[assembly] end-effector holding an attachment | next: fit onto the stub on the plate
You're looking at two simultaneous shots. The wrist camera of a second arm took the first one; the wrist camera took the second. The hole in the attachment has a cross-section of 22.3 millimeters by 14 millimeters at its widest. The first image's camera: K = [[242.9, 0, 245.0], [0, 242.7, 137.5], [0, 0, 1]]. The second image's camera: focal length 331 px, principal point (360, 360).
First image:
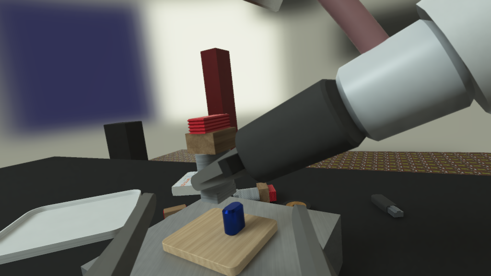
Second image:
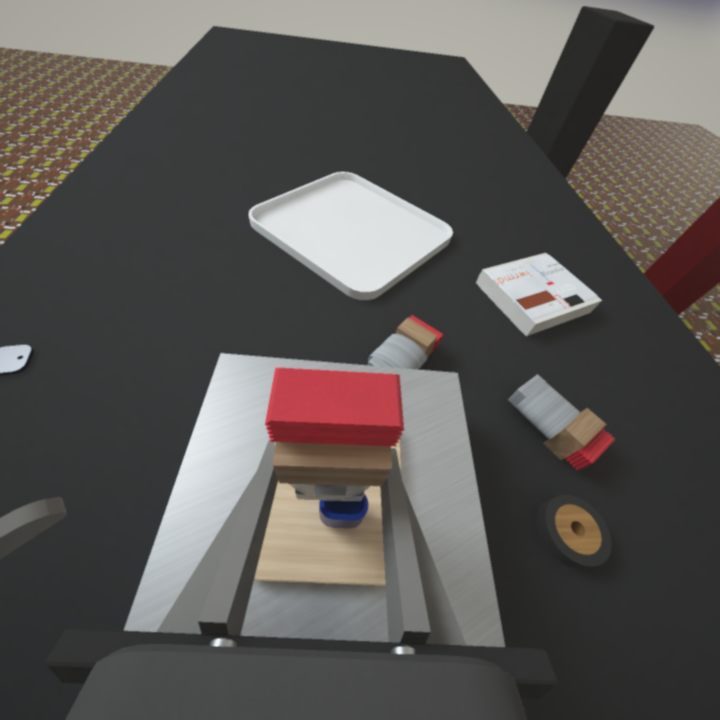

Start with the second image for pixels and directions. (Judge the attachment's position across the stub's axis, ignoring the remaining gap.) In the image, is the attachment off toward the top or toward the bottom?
Top
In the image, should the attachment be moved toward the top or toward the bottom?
Bottom
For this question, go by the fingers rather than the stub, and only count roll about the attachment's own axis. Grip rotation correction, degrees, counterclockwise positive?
-2.2°
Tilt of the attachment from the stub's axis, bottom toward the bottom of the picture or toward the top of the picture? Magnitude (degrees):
0.0°
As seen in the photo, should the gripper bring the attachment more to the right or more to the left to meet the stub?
It should bring it more to the right.
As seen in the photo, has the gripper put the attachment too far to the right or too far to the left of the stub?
It has put it too far to the left.
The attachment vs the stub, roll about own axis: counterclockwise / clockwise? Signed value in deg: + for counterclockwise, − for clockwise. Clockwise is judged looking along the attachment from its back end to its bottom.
1.6
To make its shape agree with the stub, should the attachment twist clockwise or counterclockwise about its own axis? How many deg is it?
1.6° clockwise
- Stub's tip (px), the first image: (232, 205)
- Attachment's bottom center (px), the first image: (219, 196)
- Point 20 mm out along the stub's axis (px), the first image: (229, 183)
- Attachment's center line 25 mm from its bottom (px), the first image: (215, 167)
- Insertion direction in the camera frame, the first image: [0.10, 0.98, 0.15]
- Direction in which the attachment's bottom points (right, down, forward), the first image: [0.10, 0.98, 0.16]
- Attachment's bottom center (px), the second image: (330, 477)
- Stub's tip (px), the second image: (344, 502)
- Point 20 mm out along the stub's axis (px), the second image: (347, 489)
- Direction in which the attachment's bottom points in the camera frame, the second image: [-0.10, 0.59, 0.80]
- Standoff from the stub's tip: 10 mm
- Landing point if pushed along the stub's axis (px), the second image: (329, 484)
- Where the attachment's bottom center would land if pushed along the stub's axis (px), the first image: (220, 207)
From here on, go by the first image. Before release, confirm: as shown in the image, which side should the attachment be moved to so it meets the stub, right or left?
Right
